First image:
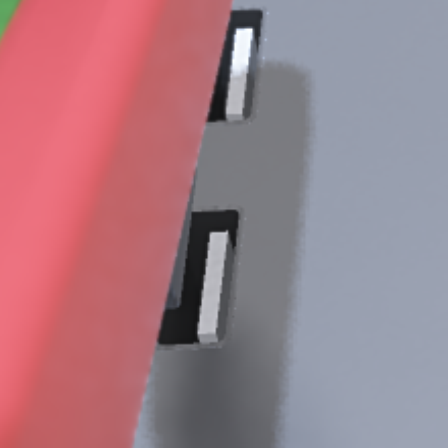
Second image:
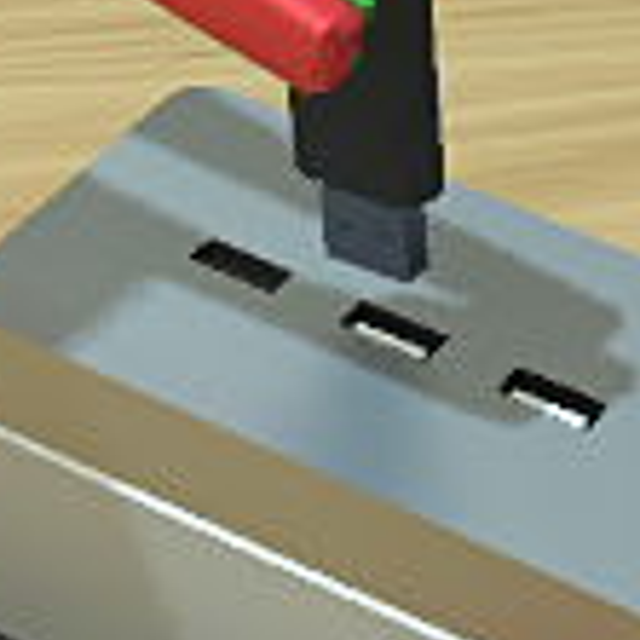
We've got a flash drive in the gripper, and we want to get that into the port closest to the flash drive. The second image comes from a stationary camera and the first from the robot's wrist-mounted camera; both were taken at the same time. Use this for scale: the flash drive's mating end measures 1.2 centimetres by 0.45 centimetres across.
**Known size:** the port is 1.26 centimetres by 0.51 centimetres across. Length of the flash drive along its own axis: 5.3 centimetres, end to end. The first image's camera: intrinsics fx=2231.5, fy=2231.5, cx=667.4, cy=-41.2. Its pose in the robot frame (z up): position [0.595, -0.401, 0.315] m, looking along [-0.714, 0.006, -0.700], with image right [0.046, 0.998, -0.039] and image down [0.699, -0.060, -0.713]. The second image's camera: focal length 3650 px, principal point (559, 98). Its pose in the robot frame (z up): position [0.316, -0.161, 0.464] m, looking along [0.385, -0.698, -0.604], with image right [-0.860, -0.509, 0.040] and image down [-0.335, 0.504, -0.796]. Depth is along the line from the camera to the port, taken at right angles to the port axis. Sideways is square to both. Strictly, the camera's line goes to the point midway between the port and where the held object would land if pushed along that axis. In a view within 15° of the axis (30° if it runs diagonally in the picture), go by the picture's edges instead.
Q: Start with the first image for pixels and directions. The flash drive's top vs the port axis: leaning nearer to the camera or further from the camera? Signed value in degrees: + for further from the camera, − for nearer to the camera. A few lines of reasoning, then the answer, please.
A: Tip at (158, 239)
10 mm back along its center line: (127, 159)
If it were straight, that would be at (129, 148)
The difference has a component of 9.5 px nearer to the camera
At about 10.61 px/mm, that's 9.5 / 10.61 = 0.9 mm
Its top leans asin(0.9 / 10) = 5° that way, so its tip points further from the camera
Final answer: -5
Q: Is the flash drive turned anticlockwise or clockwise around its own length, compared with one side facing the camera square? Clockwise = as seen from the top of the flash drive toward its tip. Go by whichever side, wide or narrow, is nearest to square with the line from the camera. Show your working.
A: Across its tip, its midline runs from (127, 240) to (189, 238)
Square to the camera, that would run from (128, 251) to (188, 227)
So it's rolled about 24° clockwise
Final answer: Clockwise
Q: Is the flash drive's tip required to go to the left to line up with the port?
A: No
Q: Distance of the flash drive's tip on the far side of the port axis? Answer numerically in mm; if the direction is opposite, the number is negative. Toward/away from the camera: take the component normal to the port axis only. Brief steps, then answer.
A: The first image: tip at (158, 239), port at (199, 276)
The second image: tip at (377, 261), port at (394, 330)
Let g be the gap along the axis, d the offset away from the first image's camera, and s the offset to the right in the first image
s ≈ -2.0 mm
In the first image it looks 3.4 mm out along the axis: 0.64 g + 0.77 d + 0.01 s = 3.4
In the second image it looks 8.1 mm out along the axis: 0.76 g - 0.14 d - 0.64 s = 8.1
Solving: g = 8.5 mm, d = -2.6 mm
Final answer: -2.6
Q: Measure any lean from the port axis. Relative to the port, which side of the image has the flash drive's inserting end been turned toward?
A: Right
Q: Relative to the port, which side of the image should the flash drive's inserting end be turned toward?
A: Left
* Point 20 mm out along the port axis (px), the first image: (145, 99)
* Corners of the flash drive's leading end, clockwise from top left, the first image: (137, 171), (198, 169), (180, 310), (116, 312)
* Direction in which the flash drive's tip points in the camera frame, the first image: [0.04, 0.64, 0.77]
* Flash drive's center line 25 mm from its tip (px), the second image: (361, 85)
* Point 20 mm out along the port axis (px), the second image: (396, 198)
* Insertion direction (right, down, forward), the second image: [-0.04, 0.80, 0.60]
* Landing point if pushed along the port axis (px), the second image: (376, 316)
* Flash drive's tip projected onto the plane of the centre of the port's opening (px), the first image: (180, 310)
